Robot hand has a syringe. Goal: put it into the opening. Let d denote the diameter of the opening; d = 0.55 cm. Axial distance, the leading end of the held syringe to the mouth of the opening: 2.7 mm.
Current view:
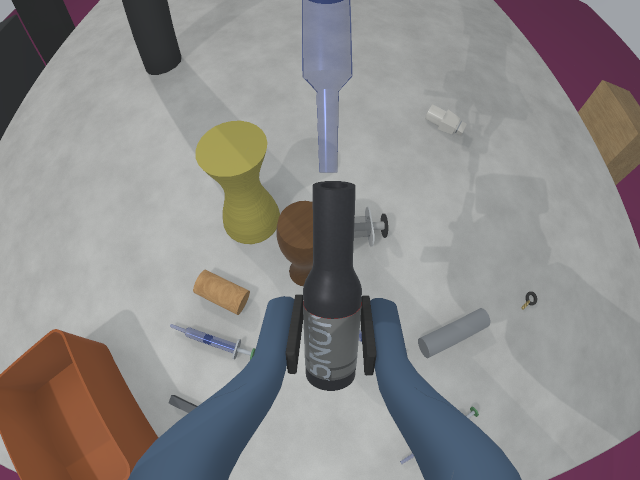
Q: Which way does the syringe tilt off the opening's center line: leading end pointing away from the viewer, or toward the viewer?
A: Toward
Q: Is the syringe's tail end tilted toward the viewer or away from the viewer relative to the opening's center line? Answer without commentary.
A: Away
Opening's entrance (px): (334, 185)
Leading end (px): (328, 172)
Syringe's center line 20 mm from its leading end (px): (327, 68)
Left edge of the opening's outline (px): (319, 185)
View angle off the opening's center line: 77.3 degrees
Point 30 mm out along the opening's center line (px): (334, 29)
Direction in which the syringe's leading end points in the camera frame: [0.01, 0.97, 0.25]
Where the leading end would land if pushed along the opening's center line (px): (328, 186)
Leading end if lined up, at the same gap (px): (334, 171)
